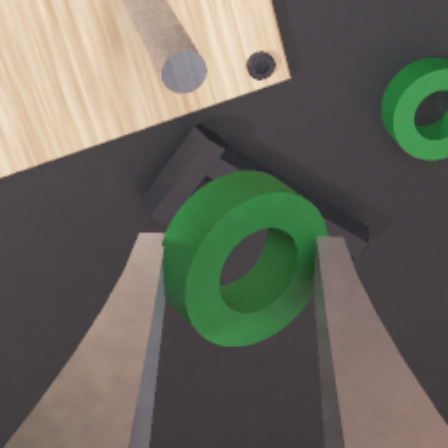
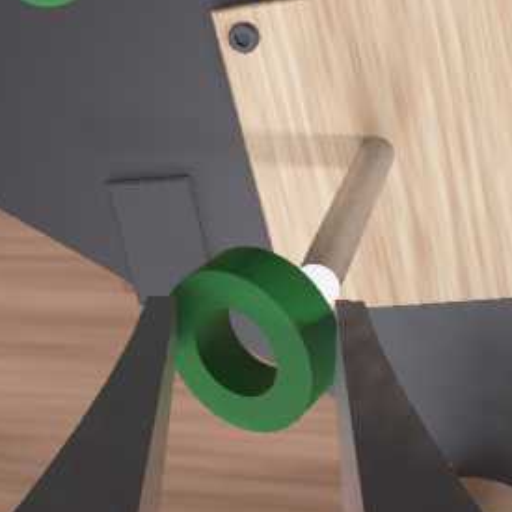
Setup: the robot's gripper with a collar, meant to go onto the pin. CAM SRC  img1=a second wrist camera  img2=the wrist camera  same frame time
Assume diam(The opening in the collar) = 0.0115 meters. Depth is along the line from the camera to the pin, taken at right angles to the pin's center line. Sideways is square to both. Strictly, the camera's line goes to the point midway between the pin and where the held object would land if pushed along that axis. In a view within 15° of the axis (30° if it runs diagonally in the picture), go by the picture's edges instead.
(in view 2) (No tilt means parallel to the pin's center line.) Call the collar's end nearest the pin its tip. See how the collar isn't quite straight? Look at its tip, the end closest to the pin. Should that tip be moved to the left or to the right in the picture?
Left
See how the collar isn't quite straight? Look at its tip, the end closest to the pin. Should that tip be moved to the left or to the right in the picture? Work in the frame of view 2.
Left
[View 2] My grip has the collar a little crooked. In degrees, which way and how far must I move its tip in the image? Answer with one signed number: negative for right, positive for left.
16°
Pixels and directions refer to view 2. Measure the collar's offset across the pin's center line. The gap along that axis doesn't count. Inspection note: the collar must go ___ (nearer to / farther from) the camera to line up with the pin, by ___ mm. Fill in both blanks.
Farther from, 11.3 mm
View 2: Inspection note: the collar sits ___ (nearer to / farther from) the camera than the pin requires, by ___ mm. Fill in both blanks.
Nearer to, 11.3 mm
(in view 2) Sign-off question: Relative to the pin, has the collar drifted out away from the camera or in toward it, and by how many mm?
In toward the camera, 11.3 mm
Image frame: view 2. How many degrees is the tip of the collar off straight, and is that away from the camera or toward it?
7°, toward the camera
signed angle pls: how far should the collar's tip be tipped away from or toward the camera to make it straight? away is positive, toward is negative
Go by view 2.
+7°
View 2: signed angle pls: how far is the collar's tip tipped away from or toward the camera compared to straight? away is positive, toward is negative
-7°
